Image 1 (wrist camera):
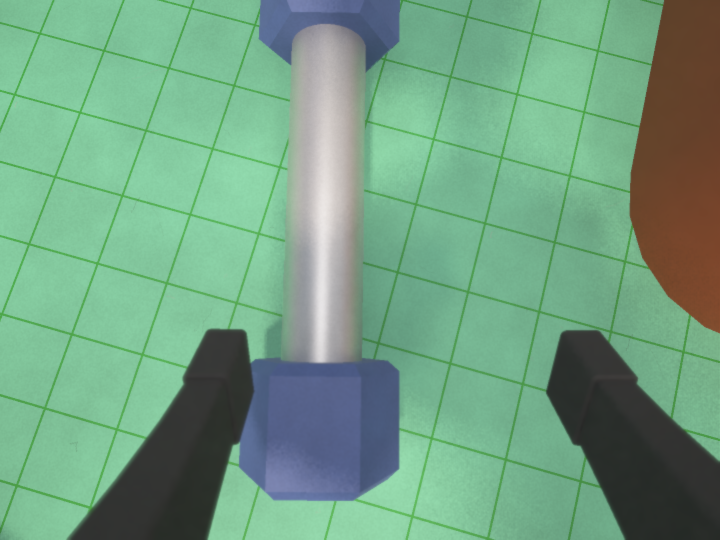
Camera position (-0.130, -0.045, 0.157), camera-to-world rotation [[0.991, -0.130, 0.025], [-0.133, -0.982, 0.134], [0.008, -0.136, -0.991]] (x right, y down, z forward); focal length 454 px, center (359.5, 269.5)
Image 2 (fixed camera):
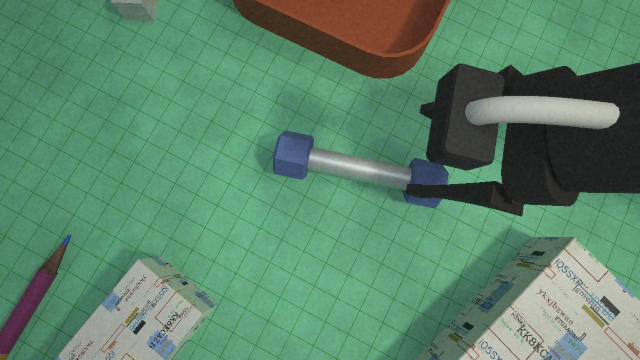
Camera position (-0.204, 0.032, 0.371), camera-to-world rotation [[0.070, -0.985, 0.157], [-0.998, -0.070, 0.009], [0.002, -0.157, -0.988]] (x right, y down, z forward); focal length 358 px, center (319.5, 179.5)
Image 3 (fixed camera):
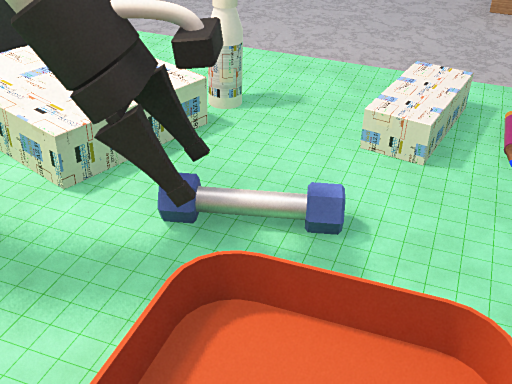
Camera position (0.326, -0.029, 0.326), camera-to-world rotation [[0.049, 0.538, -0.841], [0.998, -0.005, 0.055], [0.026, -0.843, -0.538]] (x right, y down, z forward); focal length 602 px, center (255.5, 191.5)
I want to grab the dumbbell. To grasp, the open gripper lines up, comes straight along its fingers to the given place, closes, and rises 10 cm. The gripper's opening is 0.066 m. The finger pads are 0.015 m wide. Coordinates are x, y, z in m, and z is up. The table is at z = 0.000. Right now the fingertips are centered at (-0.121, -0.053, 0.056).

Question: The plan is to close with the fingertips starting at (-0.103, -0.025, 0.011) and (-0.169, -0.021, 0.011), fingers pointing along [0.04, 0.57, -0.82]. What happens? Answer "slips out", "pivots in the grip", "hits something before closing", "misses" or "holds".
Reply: holds
